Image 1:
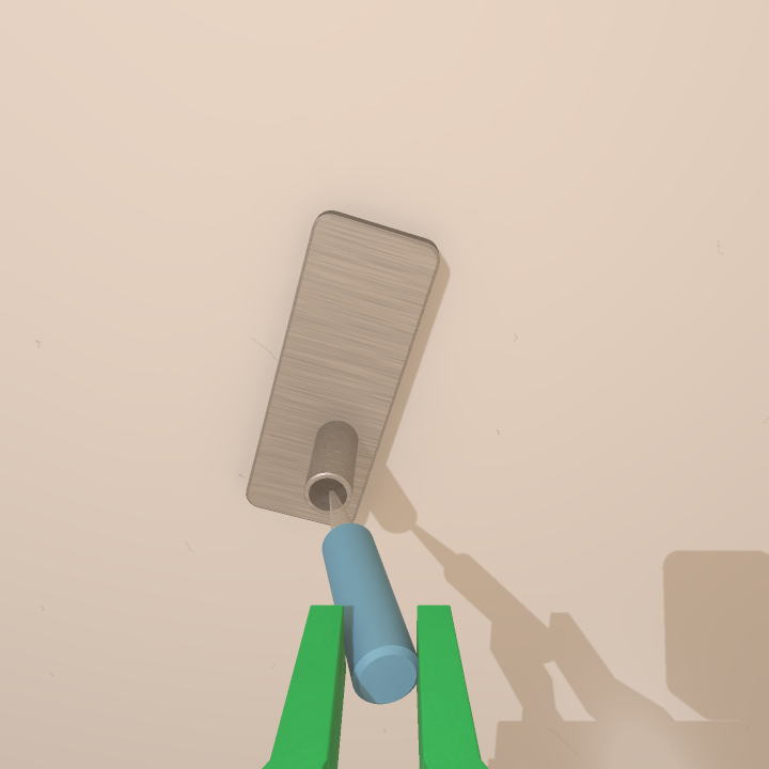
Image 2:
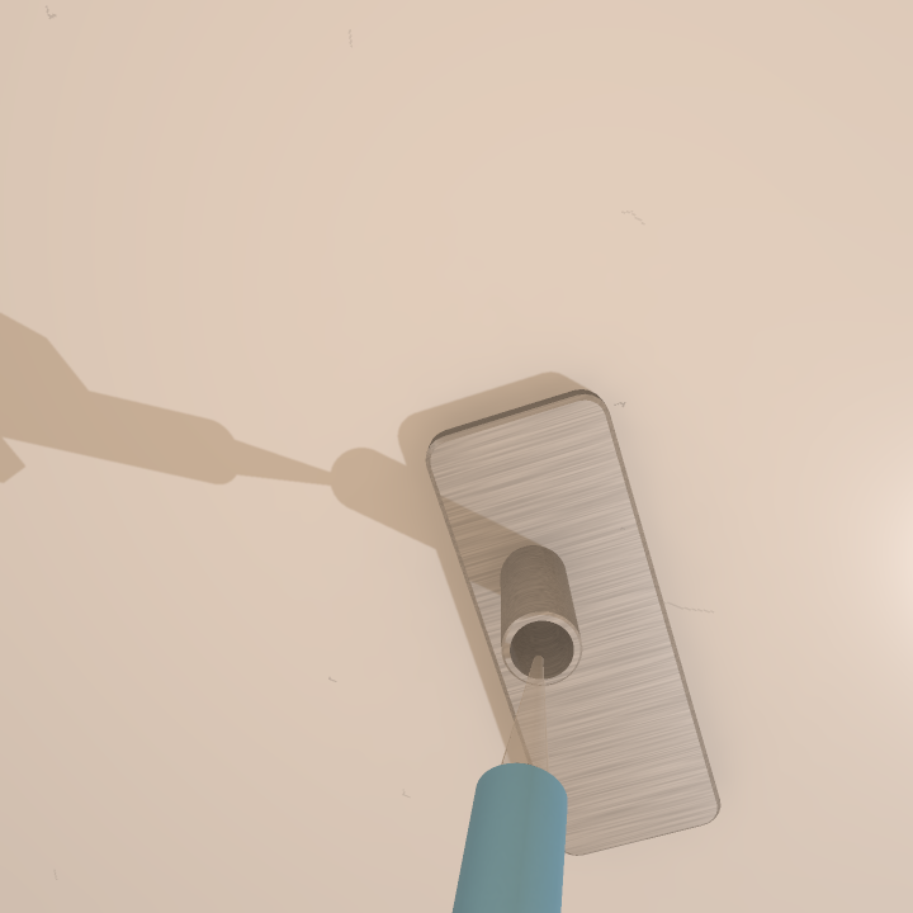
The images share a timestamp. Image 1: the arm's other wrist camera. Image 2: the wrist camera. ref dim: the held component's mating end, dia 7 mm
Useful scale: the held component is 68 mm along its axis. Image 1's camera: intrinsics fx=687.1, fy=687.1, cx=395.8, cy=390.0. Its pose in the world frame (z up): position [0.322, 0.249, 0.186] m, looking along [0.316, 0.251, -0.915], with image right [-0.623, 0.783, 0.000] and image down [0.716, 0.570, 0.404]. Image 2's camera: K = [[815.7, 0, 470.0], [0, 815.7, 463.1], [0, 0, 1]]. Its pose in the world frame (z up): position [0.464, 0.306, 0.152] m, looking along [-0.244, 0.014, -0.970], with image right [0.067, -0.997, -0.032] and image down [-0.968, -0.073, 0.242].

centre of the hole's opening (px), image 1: [327, 494]
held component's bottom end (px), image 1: [332, 492]
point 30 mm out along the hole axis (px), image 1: [315, 570]
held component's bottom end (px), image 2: [538, 658]
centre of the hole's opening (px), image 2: [541, 650]
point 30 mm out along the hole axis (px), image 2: [555, 769]
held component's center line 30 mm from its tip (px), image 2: [518, 820]
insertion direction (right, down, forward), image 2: [0.03, -0.24, 0.97]
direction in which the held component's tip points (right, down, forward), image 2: [0.16, -0.43, 0.89]
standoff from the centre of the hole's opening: 0.3 mm
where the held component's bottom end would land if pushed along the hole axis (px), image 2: [538, 657]
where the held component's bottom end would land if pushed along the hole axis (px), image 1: [332, 492]
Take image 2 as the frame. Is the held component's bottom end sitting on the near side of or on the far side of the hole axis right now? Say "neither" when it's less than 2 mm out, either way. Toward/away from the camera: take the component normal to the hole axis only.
neither
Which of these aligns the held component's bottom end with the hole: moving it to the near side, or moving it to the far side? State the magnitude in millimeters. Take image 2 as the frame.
near side, 1.2 mm
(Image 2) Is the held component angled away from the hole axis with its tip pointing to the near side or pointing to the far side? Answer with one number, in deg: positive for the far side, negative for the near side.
-11
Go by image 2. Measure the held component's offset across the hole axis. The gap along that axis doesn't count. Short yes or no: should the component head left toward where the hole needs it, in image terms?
No
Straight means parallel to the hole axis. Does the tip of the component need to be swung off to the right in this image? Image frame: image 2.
No.
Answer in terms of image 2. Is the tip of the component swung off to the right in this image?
Yes.
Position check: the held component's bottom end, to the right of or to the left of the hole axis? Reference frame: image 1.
right
